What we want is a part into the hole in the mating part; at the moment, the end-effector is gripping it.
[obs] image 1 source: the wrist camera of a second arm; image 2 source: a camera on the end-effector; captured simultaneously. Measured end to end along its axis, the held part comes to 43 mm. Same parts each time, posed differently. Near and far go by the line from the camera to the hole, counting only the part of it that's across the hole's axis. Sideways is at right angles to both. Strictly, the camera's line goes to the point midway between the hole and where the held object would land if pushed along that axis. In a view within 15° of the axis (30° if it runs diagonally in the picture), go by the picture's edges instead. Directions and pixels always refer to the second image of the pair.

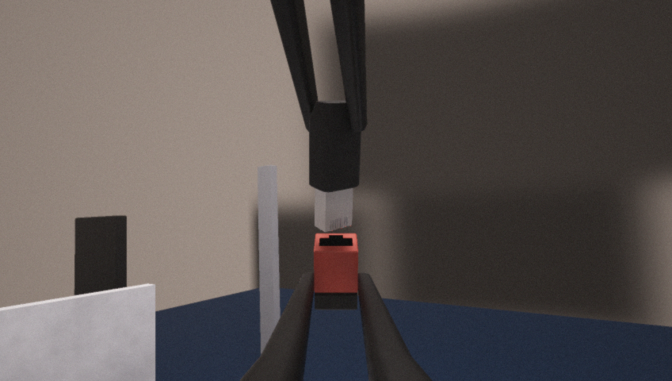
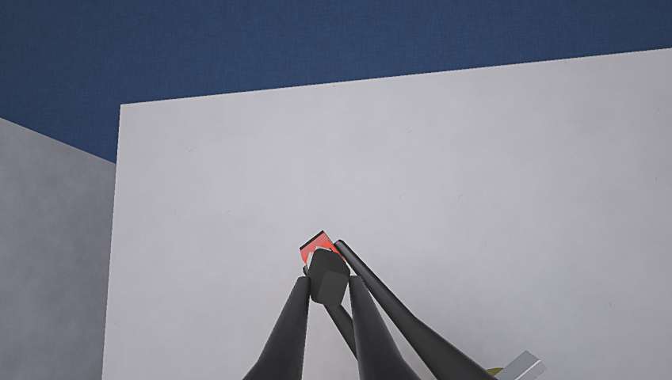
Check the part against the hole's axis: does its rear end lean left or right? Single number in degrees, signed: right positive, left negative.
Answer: 1
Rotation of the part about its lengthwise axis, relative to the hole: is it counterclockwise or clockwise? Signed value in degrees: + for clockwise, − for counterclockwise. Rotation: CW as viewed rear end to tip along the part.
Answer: -36
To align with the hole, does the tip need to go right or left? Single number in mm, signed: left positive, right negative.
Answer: -1.7
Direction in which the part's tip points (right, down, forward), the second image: [-0.14, -0.06, 0.99]

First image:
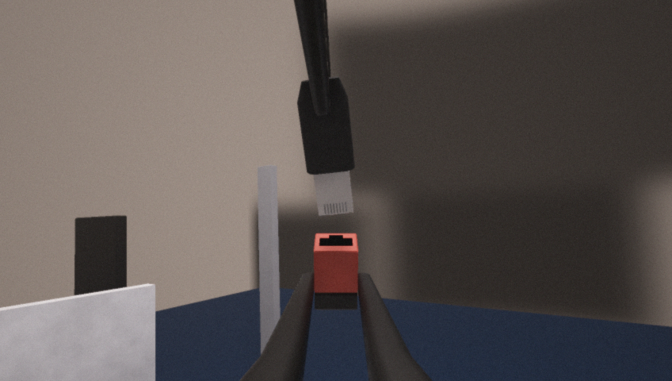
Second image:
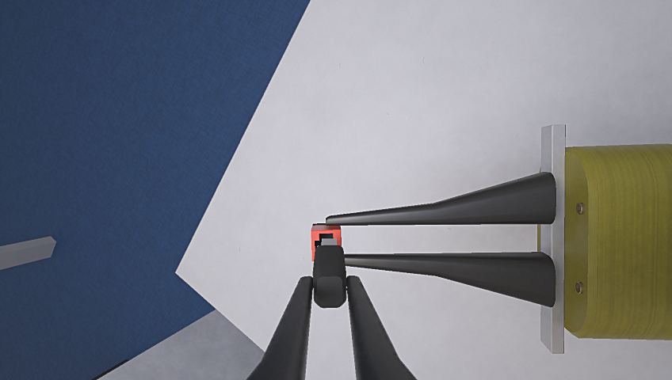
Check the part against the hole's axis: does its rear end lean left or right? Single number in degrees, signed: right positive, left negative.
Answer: 0
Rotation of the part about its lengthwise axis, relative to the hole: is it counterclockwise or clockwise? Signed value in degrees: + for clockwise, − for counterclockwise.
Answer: 0
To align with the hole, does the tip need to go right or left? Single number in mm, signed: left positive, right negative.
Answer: 1.4
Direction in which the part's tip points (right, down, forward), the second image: [-0.02, -0.17, 0.98]

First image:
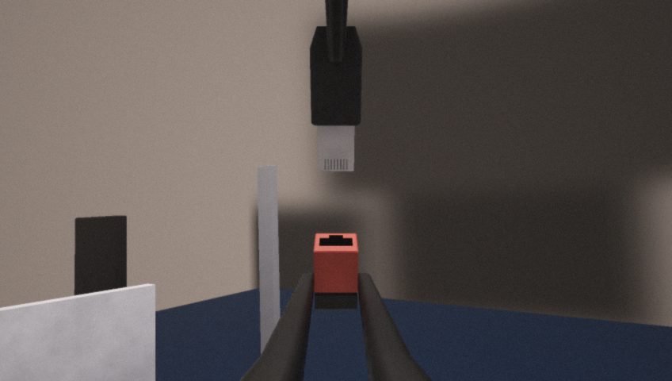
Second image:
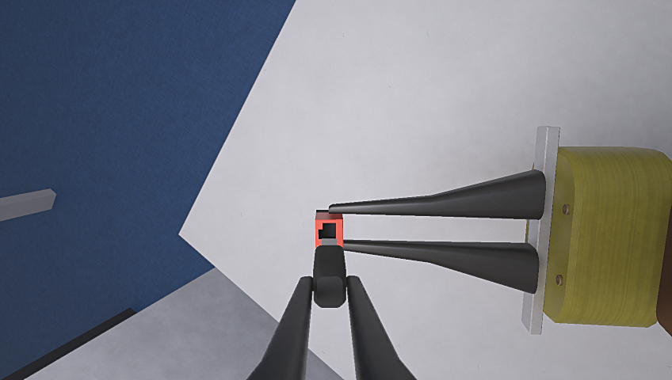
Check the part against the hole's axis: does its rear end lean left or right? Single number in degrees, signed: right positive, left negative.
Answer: 0
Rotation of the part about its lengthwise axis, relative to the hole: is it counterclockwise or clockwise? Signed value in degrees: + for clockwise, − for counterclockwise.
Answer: 0
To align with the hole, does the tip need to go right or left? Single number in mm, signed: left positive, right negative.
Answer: 0.0
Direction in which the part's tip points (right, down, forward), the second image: [-0.02, -0.17, 0.98]

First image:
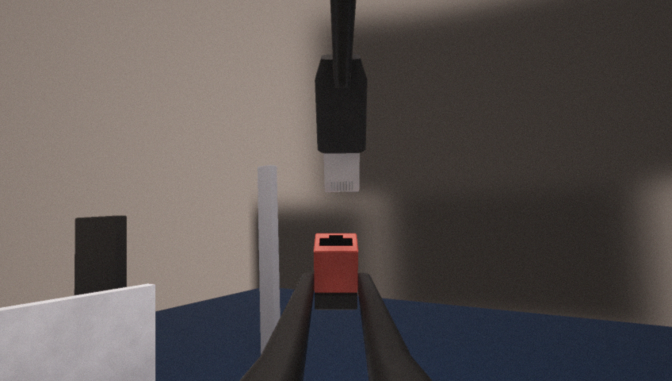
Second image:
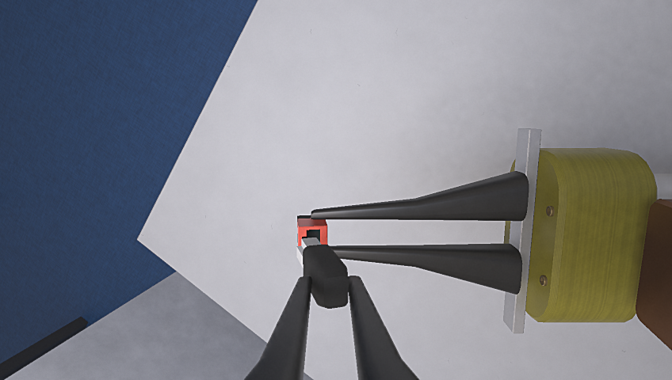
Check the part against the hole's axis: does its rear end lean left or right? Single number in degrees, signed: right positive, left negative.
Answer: 9
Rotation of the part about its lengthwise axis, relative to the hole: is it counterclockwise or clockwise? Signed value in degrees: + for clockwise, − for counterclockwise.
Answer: 0
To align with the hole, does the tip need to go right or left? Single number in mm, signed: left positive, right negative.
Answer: -2.8
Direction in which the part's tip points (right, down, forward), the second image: [-0.28, -0.19, 0.94]

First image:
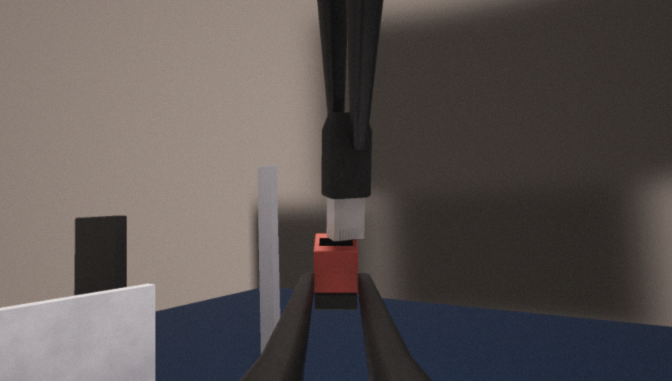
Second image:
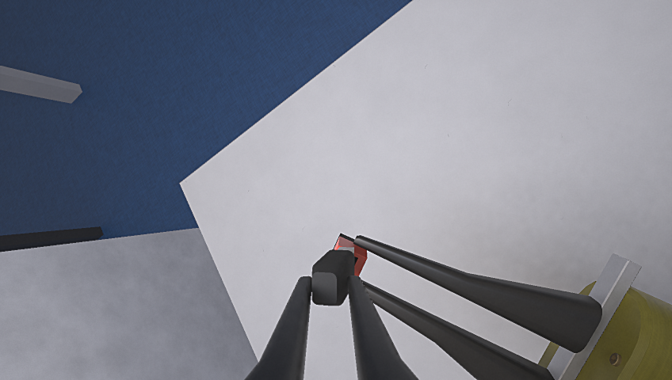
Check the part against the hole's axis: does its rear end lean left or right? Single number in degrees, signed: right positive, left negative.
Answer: -9
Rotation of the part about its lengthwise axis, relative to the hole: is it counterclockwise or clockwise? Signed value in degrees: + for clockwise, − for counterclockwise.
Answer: -24
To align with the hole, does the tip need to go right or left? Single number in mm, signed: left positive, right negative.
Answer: 0.2
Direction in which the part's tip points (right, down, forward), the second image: [0.21, -0.06, 0.98]

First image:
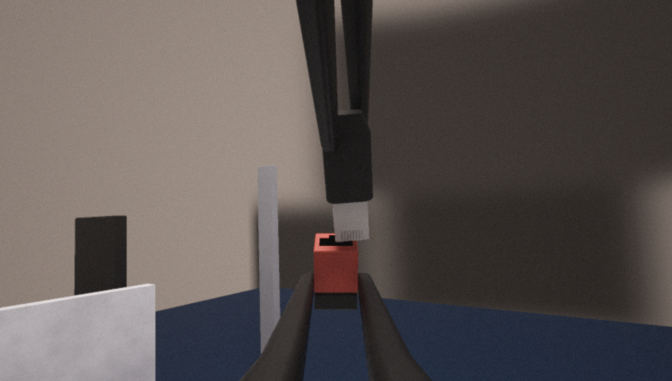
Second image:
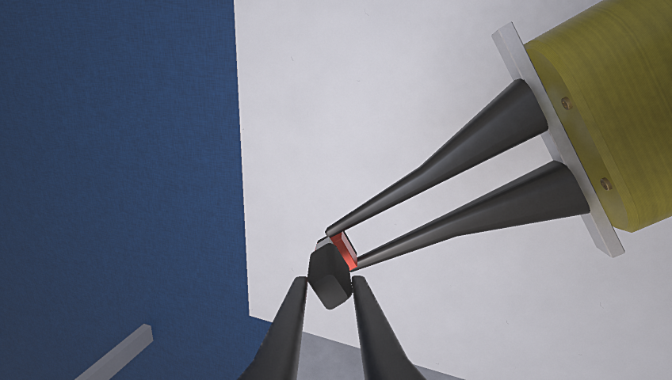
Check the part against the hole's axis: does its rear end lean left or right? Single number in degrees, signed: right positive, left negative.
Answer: 4
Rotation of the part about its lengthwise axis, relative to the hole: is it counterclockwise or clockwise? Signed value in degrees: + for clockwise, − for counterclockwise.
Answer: -3
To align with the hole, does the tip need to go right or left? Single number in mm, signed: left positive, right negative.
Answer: -3.3
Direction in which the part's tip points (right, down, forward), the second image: [-0.02, -0.17, 0.98]
